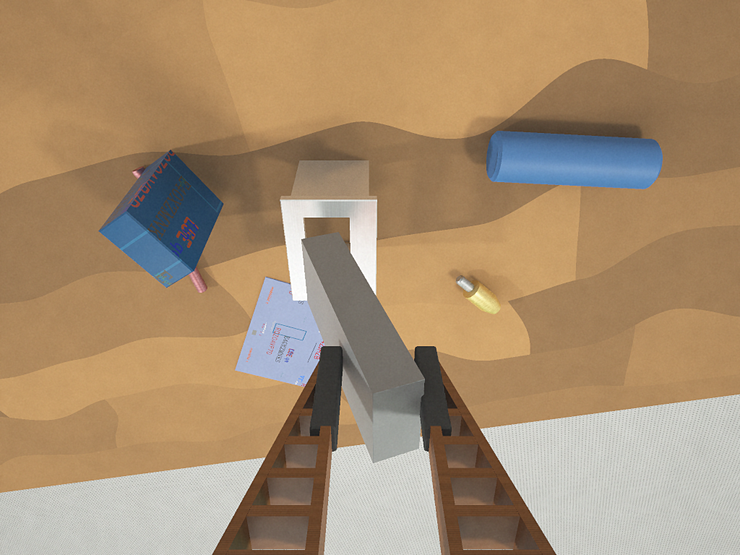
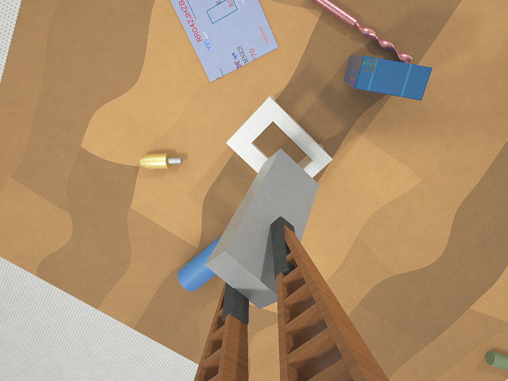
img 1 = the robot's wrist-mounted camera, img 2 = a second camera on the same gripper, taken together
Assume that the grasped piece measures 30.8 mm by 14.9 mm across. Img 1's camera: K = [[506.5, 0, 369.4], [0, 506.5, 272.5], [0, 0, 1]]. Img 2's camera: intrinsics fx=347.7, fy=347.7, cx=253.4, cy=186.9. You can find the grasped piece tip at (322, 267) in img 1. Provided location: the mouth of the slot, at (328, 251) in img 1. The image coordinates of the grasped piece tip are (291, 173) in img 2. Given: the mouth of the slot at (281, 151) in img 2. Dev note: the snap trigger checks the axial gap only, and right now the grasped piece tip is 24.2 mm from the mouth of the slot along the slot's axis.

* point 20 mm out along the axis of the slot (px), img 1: (325, 279)
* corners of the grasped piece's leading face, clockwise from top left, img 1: (300, 238), (338, 231), (341, 293), (307, 301)
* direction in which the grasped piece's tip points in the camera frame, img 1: [-0.34, -0.55, 0.76]
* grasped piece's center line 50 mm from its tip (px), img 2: (265, 231)
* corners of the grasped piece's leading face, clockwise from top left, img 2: (264, 162), (280, 148), (319, 184), (301, 196)
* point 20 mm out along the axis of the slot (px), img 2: (280, 160)
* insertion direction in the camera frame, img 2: [0.13, -0.35, 0.93]
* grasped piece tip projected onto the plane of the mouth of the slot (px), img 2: (292, 161)
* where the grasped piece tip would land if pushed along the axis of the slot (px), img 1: (326, 234)
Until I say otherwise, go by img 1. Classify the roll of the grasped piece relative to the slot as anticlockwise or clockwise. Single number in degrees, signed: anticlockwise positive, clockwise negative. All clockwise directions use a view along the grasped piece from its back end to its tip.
0
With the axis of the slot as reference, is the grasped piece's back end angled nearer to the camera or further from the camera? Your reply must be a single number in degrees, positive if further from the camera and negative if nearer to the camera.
-5
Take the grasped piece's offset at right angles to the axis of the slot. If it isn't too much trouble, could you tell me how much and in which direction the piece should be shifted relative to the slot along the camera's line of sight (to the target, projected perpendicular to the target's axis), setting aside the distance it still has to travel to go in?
9.1 mm away from the camera
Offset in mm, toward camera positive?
9.1 mm
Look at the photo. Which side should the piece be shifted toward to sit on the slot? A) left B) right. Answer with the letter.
B
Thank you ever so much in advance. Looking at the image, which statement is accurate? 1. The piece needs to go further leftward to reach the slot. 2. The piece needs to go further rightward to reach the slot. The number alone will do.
2
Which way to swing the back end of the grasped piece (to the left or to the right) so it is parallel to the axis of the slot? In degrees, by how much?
left, 19°
